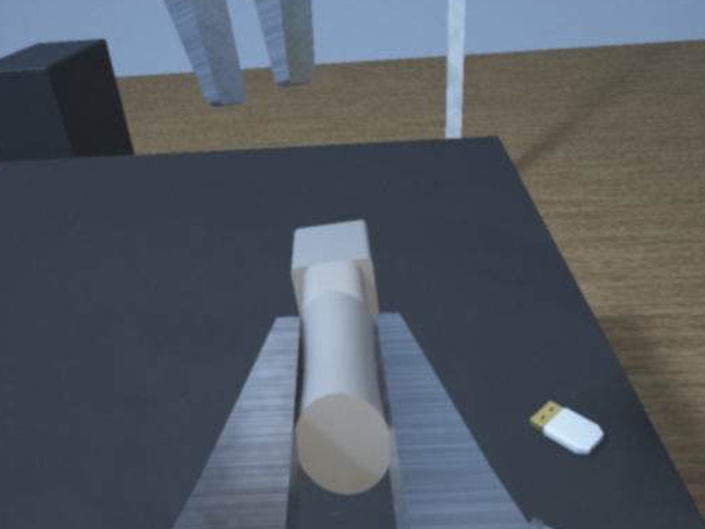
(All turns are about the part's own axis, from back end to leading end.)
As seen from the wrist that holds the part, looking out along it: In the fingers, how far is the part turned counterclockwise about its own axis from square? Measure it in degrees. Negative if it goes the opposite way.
+6
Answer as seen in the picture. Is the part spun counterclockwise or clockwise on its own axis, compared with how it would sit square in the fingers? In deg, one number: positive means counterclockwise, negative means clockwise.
+6
